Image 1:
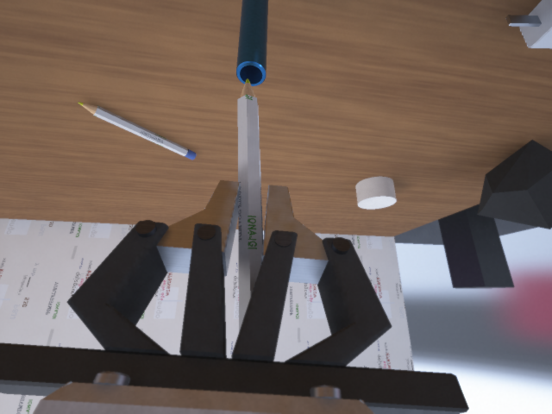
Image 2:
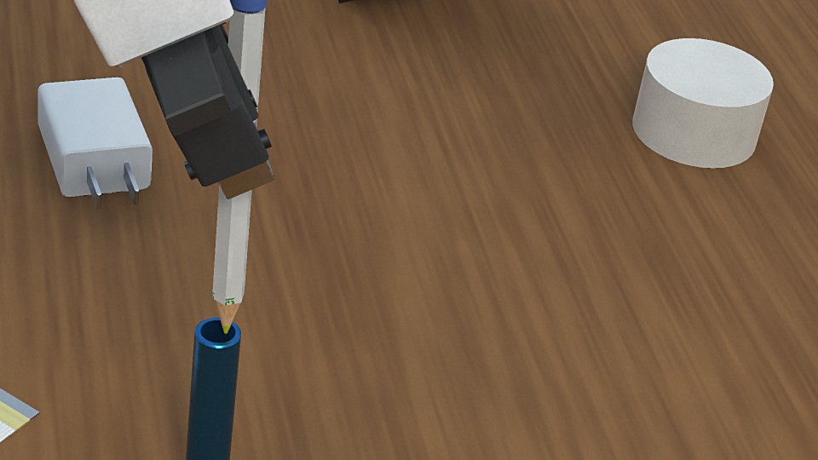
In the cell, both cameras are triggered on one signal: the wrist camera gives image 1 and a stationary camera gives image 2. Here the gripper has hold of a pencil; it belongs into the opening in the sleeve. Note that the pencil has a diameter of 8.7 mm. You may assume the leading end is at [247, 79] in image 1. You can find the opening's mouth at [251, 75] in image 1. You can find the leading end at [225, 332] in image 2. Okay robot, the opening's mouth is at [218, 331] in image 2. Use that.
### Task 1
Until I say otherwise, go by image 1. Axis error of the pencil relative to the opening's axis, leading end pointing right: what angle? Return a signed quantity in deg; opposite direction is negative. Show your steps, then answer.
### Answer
Leading end at [247, 79]
50 mm back along its center line: [250, 191]
If it were straight, that would be at [240, 191]
The difference has a component of 9.6 px right
At about 2.92 px/mm, that's 9.6 / 2.92 = 3.3 mm
Its rear end leans asin(3.3 / 50) = 4° that way, so its leading end points left
=> -4
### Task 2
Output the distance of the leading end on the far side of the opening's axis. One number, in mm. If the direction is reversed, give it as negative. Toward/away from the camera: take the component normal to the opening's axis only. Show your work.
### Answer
Image 1: leading end at [247, 79], opening at [251, 75]
Image 2: leading end at [225, 332], opening at [218, 331]
Let g be the gap along the axis, d the offset away from image 1's camera, and s the offset to the right in image 1
s ≈ -1.3 mm
In image 1 it looks 1.8 mm out along the axis: 0.68 g + 0.73 d + 0.01 s = 1.8
In image 2 it looks 2.0 mm across the axis (right is positive): 0.98 d - 0.18 s = 2.0
Solving: g = 0.7 mm, d = 1.8 mm
=> 1.8
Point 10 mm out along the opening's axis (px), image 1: [250, 94]
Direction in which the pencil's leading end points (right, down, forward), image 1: [-0.05, -0.94, 0.33]
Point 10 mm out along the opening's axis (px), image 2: [220, 302]
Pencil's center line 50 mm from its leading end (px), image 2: [236, 169]
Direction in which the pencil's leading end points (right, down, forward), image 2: [-0.11, 0.83, 0.54]
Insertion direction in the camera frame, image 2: [-0.13, 0.79, 0.59]
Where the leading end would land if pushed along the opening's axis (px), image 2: [225, 334]
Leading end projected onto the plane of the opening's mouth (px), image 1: [247, 78]
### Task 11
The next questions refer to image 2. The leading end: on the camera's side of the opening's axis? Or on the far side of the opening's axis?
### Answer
Camera's side
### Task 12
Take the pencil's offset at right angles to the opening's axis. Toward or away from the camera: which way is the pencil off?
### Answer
Toward the camera
